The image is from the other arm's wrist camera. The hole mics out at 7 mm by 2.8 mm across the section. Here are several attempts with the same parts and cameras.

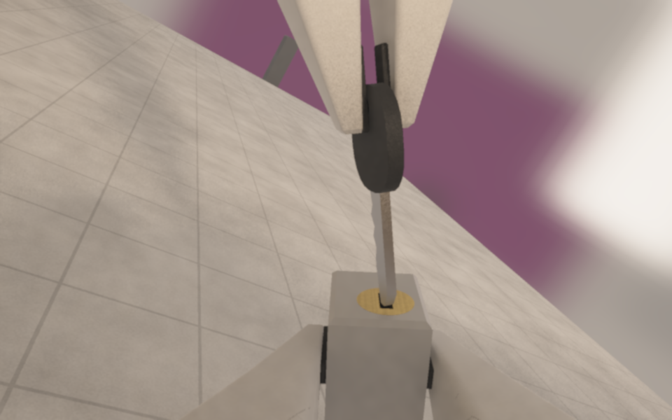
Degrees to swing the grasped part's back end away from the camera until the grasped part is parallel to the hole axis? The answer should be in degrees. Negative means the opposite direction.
-2.9
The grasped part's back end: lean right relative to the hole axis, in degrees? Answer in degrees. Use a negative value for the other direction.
-7.8
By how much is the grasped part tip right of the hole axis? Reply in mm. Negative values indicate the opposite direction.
0.4
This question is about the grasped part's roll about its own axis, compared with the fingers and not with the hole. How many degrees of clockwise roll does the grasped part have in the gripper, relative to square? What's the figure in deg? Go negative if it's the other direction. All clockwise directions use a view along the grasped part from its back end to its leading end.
-3.5
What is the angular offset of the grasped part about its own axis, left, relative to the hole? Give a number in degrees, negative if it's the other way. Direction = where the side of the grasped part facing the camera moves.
-17.1
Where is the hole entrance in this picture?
[385, 300]
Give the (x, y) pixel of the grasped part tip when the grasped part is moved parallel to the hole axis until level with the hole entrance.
[386, 311]
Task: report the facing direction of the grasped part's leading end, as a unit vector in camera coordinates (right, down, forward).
[0.09, 0.97, 0.23]

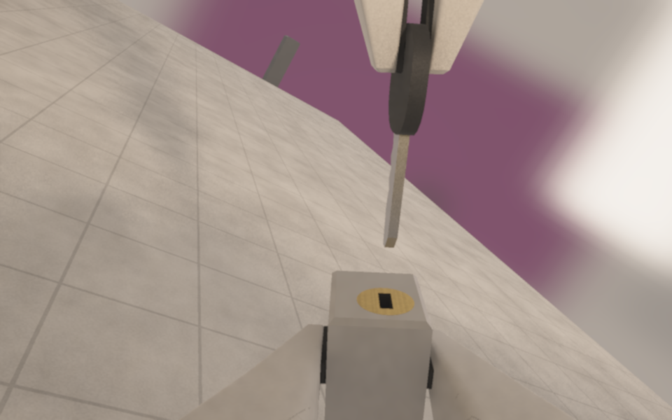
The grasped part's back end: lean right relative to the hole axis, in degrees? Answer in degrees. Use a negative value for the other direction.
2.1
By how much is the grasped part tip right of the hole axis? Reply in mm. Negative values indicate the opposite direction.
-0.2
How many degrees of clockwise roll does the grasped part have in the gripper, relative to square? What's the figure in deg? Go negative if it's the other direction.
0.0
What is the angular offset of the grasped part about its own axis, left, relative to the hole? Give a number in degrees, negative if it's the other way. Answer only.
-5.0
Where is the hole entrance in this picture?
[385, 300]
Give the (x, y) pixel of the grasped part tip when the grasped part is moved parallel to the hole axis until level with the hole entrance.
[384, 298]
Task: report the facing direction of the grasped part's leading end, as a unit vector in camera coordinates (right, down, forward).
[-0.07, 0.95, 0.30]

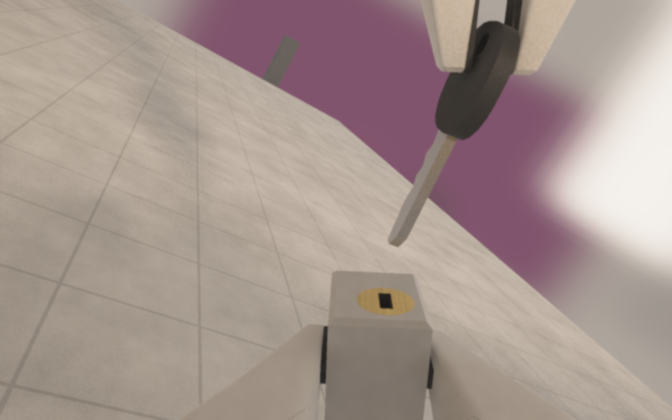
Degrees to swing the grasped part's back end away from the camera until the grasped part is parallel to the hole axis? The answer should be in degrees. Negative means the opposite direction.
0.2
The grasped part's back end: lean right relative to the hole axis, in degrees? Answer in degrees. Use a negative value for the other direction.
20.5
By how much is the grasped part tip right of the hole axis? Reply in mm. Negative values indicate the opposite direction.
0.6
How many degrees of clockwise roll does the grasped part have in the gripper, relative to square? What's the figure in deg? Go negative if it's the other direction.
-5.1
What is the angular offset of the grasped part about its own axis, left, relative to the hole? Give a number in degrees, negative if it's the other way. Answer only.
-5.2
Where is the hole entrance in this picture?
[385, 300]
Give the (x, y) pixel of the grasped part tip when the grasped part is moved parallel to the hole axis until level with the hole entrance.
[387, 311]
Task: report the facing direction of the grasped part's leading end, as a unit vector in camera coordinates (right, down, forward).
[-0.38, 0.87, 0.32]

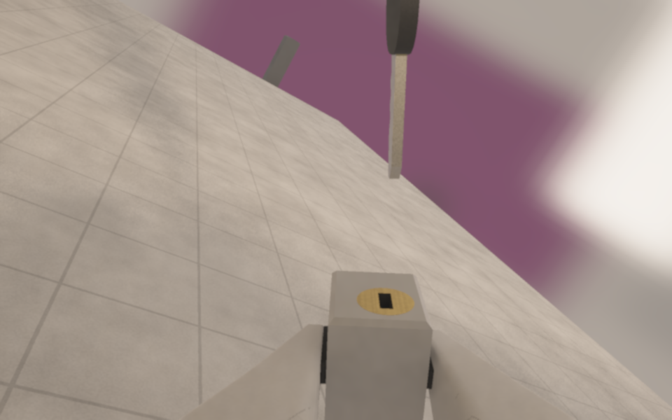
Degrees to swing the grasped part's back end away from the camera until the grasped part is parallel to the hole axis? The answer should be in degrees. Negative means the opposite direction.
3.3
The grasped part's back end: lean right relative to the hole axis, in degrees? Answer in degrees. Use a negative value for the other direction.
-1.7
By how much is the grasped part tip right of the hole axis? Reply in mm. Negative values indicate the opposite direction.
-0.2
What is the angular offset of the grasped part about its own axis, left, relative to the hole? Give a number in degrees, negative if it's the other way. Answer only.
-2.6
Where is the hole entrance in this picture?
[385, 300]
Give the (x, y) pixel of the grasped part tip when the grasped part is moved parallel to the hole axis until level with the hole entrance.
[384, 298]
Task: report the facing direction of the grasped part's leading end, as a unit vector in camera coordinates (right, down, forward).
[0.00, 0.94, 0.35]

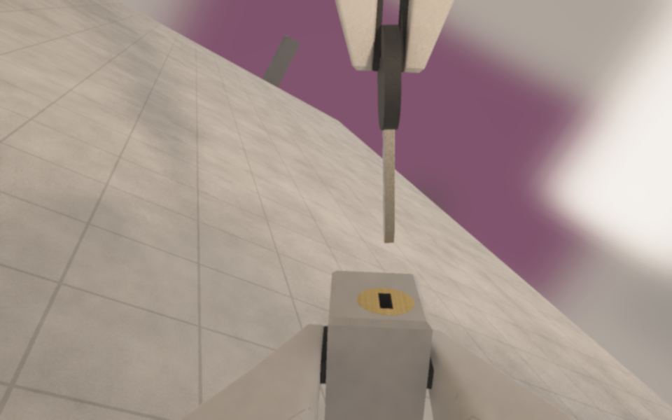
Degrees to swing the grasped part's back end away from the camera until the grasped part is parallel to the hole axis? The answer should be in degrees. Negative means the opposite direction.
-5.6
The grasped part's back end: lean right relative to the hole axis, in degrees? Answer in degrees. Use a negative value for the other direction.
-4.2
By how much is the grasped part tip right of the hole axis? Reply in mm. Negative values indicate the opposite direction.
-0.2
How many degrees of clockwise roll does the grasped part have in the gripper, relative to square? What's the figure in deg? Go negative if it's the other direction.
0.2
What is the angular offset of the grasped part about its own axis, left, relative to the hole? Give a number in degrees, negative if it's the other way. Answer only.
-0.4
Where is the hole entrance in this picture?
[385, 300]
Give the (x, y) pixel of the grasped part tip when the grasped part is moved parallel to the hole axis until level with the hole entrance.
[384, 293]
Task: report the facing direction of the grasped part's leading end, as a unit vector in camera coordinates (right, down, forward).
[0.02, 0.98, 0.19]

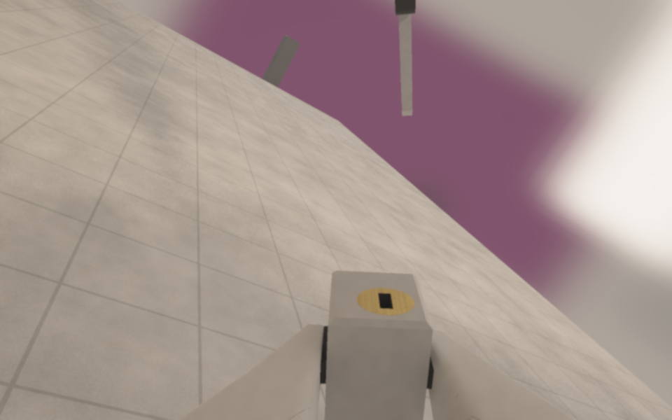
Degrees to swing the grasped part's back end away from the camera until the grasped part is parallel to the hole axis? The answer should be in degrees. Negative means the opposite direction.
34.3
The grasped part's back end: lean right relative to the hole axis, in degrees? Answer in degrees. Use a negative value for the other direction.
-4.8
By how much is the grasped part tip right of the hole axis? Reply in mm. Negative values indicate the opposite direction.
1.4
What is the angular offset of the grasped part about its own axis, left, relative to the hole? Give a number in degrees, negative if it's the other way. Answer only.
3.6
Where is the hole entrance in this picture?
[385, 300]
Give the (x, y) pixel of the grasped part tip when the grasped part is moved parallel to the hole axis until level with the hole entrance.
[393, 289]
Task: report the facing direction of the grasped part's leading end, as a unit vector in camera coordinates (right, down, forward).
[0.13, 0.63, 0.77]

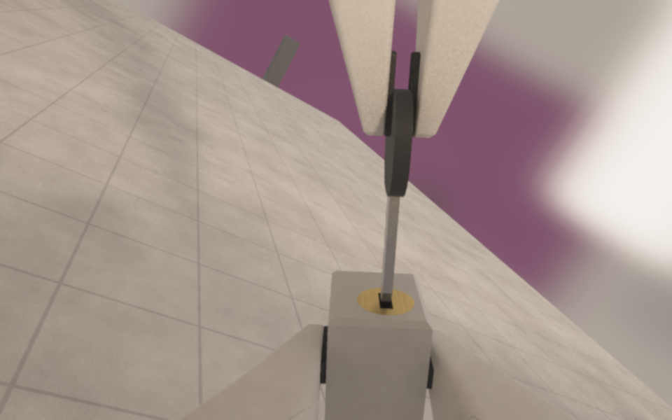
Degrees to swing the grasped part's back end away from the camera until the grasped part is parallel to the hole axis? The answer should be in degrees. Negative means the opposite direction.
0.0
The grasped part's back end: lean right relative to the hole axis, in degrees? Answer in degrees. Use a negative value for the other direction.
0.0
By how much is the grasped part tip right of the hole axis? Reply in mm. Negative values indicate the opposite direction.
0.0
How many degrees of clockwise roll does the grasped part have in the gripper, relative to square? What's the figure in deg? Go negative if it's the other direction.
0.0
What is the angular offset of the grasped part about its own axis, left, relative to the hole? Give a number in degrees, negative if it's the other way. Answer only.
0.0
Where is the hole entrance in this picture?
[385, 300]
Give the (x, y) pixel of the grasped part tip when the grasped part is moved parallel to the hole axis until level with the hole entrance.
[385, 300]
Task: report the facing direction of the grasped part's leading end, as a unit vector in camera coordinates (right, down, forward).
[-0.04, 0.95, 0.30]

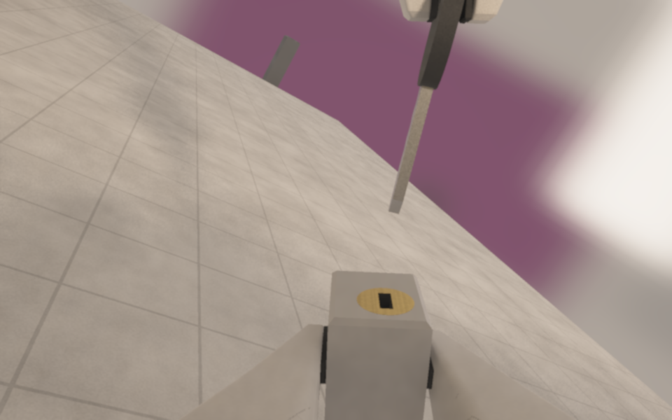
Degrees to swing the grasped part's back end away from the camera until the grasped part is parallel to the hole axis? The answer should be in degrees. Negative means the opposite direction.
-2.8
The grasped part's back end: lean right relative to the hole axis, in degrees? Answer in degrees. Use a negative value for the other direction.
10.1
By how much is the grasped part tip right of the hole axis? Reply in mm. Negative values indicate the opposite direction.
0.3
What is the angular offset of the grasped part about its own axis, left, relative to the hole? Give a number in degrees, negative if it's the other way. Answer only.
5.0
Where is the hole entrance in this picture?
[385, 300]
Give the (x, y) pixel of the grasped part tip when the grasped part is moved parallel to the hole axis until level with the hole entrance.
[386, 312]
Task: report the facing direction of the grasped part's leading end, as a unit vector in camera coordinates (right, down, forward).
[-0.22, 0.94, 0.27]
